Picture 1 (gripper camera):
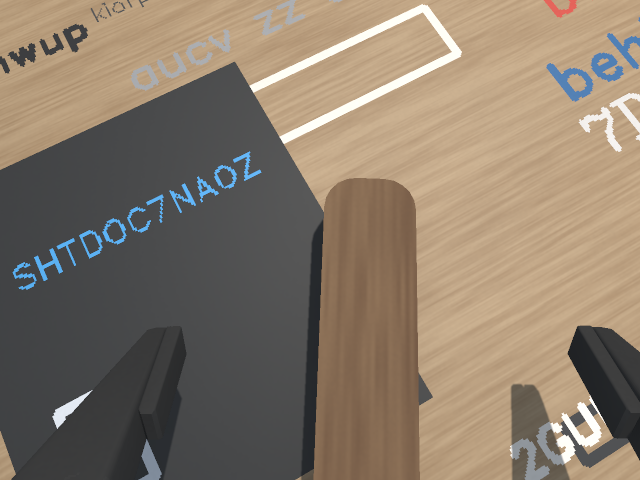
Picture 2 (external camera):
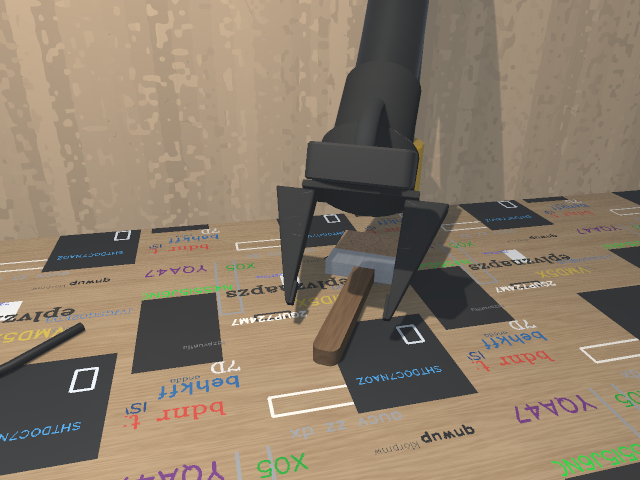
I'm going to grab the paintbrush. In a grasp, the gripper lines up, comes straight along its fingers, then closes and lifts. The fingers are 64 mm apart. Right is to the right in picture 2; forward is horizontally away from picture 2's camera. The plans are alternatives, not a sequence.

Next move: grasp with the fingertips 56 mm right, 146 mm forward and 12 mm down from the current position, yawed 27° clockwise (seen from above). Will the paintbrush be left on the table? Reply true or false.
true

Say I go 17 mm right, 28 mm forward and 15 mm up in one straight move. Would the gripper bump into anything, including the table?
No.

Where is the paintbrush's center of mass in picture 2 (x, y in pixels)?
[365, 271]

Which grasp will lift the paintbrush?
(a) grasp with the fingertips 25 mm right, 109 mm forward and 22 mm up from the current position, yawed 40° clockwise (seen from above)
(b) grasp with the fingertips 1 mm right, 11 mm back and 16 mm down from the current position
(b)

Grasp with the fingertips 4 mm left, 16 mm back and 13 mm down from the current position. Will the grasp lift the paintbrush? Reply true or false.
true

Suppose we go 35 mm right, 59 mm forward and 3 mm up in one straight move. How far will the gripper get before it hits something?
All the way

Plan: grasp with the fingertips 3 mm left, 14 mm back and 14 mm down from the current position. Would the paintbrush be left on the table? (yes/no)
no
